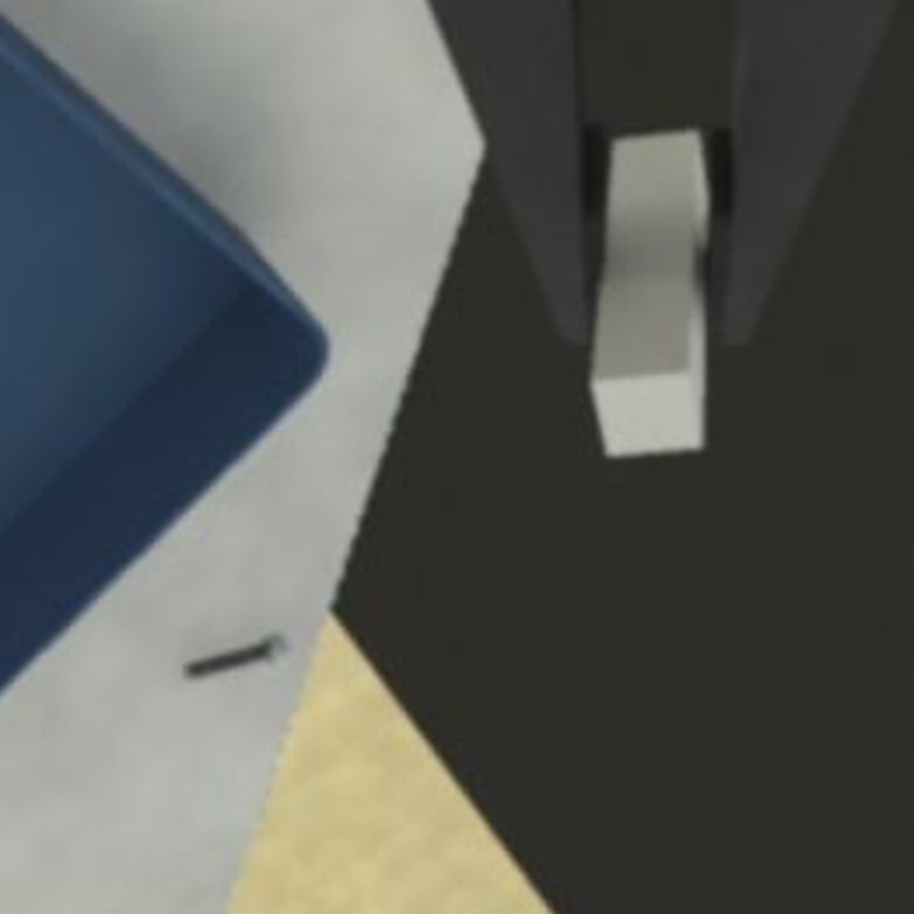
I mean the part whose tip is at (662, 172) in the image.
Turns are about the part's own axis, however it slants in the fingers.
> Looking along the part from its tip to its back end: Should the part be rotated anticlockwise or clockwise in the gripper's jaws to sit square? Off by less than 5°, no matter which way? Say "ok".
Anticlockwise

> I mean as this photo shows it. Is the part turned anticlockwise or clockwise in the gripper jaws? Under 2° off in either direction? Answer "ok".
Anticlockwise

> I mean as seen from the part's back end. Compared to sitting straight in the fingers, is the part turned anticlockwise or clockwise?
Anticlockwise

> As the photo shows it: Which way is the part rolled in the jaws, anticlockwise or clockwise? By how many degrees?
9.2° anticlockwise

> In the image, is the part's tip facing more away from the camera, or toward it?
Away
